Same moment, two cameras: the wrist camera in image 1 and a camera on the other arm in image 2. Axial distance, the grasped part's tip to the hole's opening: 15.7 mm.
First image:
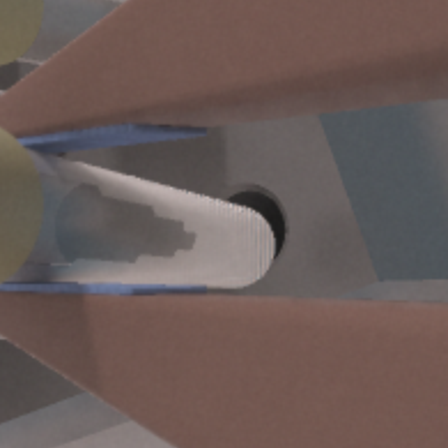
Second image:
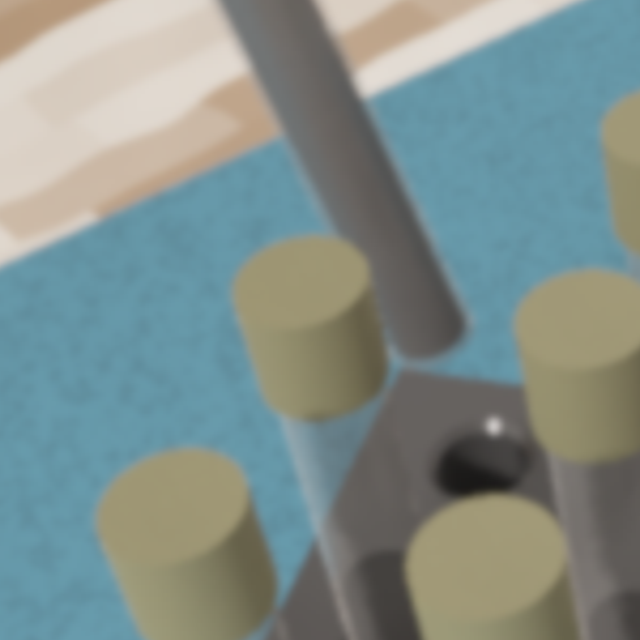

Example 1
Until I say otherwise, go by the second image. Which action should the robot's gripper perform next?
Tilt the grasped part's back end 11° right and 11° closer to the camera, pivoting on its tip. Shift the grasped part 2.6 mm right and 6.7 mm closer to the camera. Then slide it straight in.
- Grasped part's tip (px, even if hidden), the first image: (234, 246)
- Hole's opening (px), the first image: (244, 231)
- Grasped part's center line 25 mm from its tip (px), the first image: (187, 240)
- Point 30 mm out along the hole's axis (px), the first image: (135, 227)
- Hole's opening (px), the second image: (480, 460)
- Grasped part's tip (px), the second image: (434, 343)
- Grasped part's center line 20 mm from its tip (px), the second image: (373, 217)
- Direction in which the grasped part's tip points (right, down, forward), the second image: [0.32, 0.78, 0.54]
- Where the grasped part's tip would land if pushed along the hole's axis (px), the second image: (453, 428)
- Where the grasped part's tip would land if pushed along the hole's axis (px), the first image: (286, 247)
